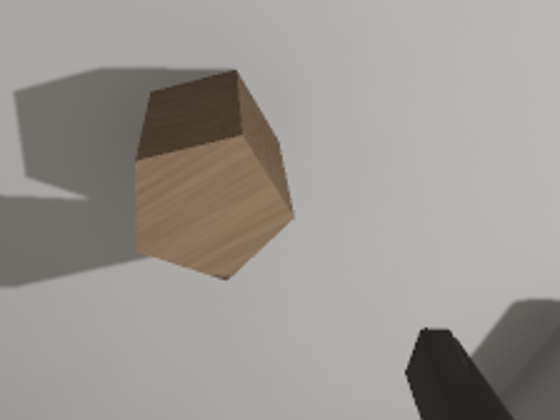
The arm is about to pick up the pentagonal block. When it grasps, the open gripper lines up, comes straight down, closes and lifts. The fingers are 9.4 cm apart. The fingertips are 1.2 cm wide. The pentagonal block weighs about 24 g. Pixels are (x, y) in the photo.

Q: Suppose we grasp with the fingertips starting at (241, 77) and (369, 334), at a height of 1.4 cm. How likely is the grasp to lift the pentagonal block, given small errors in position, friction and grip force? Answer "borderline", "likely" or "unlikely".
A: unlikely
